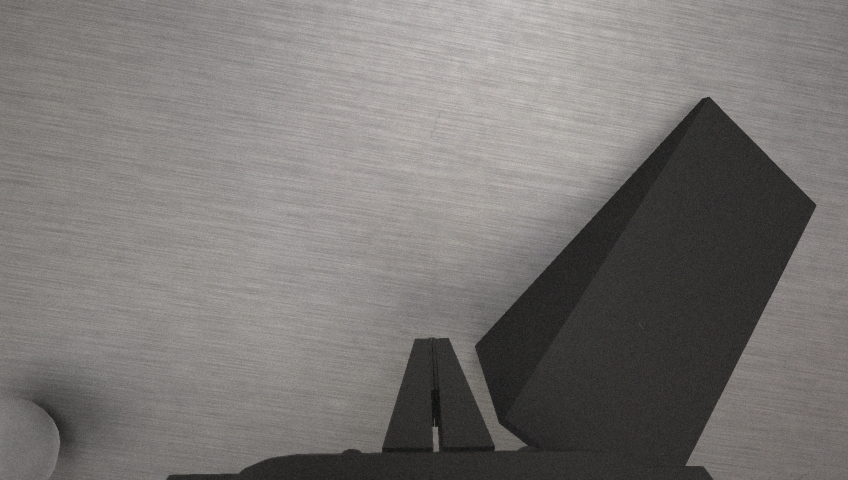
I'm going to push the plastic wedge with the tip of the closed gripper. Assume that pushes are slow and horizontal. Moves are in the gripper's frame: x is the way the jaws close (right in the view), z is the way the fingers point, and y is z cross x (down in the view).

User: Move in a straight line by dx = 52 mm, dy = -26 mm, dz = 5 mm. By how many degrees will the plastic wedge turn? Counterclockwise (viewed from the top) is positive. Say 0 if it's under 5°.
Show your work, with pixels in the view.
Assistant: The push goes from [431, 354] to [597, 272].
In the view, it goes mostly right.
The center of mass is at [625, 327].
The push's line passes above the center of mass.
Pushing right, above the center of mass, turns it clockwise.
Answer: -15
